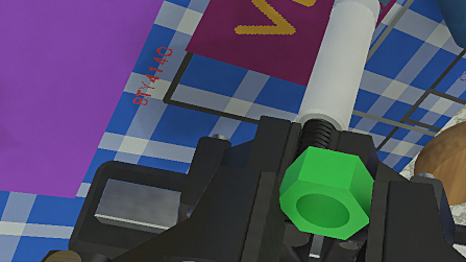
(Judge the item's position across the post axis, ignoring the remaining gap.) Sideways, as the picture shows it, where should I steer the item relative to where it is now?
Further left
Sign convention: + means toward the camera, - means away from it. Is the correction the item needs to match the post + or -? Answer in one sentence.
The correction is -.
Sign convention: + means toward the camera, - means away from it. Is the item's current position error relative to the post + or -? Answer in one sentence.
The error is +.
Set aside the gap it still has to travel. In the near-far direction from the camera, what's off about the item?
It's too near the camera.
